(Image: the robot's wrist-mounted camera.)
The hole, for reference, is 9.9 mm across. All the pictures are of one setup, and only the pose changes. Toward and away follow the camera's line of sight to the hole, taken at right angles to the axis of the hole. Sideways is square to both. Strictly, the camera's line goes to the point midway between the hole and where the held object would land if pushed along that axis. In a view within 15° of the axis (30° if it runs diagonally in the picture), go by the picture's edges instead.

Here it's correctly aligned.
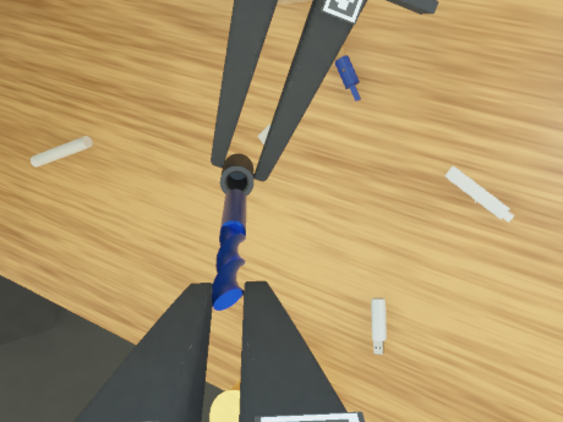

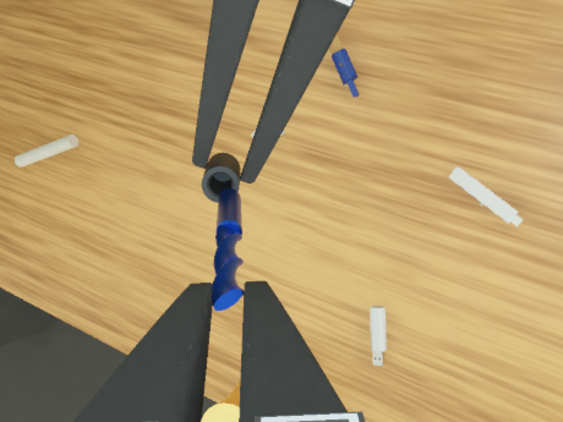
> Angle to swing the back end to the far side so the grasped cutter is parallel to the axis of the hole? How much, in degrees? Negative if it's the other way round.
0
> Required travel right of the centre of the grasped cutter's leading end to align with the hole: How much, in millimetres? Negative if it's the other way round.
-4.8
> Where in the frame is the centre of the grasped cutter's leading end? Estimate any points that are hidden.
(229, 198)

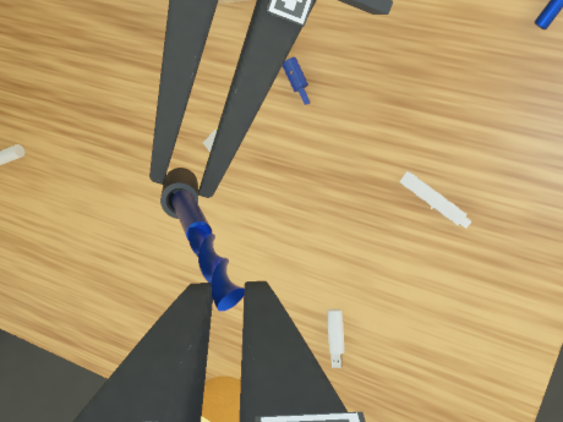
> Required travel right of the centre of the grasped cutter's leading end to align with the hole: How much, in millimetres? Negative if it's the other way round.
-1.5
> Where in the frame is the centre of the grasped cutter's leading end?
(183, 200)

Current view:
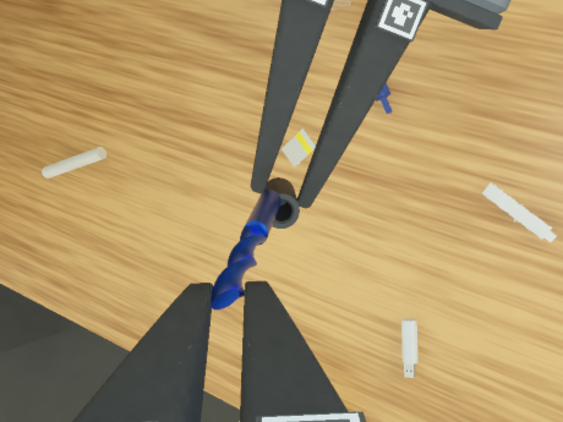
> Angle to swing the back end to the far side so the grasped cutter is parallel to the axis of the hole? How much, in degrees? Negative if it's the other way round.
1
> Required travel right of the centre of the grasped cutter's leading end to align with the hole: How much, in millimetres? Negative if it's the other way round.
4.0
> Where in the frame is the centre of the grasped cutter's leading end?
(270, 199)

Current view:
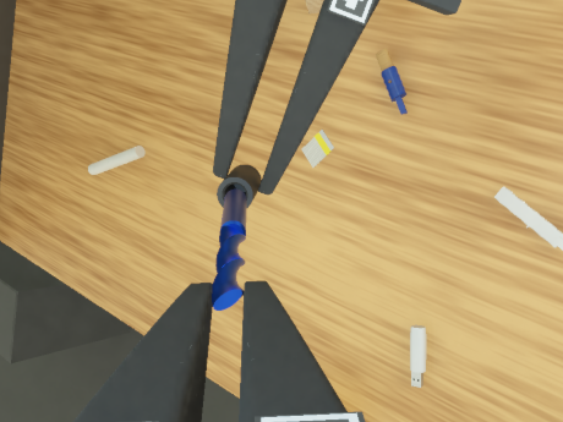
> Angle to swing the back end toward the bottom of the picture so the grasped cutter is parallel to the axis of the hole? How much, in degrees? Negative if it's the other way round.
-2
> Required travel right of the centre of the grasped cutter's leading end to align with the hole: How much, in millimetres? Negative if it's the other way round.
-1.6
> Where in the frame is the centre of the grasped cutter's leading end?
(235, 199)

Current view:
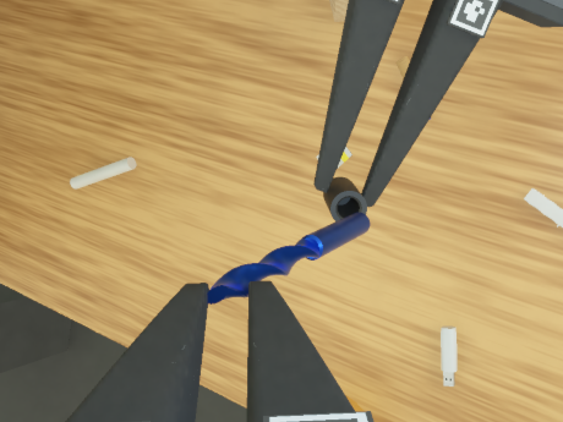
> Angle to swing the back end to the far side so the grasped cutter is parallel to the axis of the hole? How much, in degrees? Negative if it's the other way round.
21
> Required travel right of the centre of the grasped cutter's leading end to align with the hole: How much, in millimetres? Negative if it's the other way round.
-1.1
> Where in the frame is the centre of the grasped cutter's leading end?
(360, 222)

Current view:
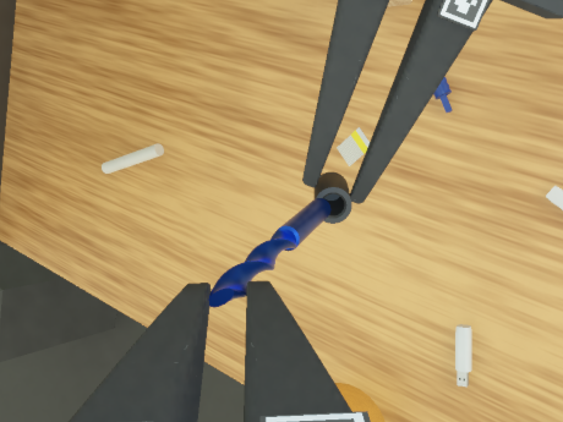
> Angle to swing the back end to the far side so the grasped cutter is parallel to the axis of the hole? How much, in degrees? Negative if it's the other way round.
3
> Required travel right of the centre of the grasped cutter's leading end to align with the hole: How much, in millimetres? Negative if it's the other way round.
5.5
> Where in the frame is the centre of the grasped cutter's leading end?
(320, 208)
